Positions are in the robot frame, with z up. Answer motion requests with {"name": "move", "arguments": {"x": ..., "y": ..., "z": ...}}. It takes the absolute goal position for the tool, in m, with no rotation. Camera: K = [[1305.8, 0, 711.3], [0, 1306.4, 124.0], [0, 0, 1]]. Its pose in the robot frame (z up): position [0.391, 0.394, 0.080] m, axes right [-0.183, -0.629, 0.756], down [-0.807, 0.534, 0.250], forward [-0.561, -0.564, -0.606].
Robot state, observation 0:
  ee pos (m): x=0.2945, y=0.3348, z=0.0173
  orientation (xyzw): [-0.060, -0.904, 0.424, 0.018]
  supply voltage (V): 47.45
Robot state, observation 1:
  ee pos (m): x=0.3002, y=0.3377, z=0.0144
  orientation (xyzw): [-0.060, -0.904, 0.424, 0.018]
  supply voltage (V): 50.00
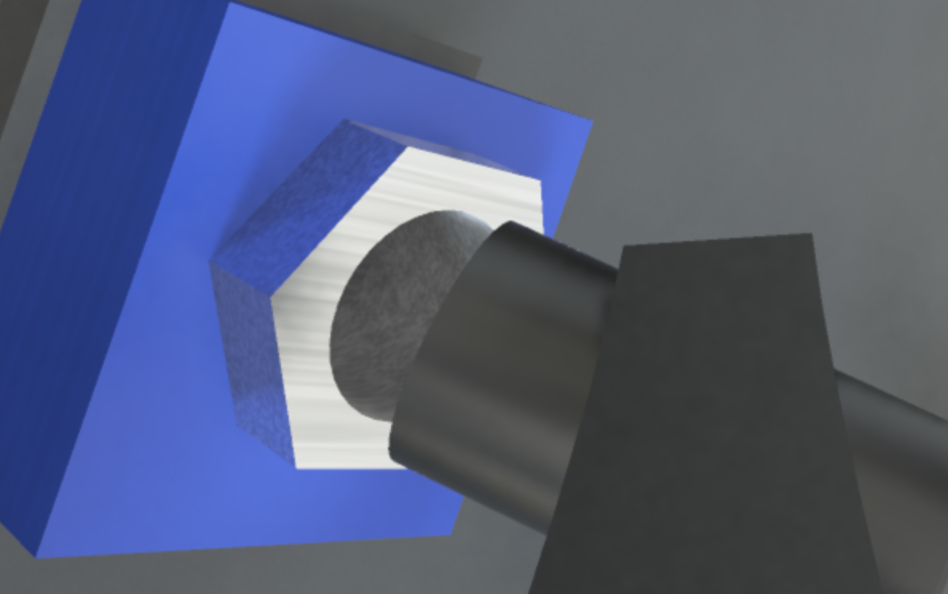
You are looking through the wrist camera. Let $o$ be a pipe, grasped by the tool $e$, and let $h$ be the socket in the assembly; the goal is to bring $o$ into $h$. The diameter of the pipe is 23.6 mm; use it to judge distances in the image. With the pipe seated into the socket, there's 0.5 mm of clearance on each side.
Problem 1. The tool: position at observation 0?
x=0.2945, y=0.3348, z=0.0173
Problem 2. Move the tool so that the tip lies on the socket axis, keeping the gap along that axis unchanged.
{"name": "move", "arguments": {"x": 0.2858, "y": 0.3293, "z": 0.0144}}
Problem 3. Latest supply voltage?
50.00 V
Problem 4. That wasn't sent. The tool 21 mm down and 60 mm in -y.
{"name": "move", "arguments": {"x": 0.3002, "y": 0.2777, "z": -0.0066}}
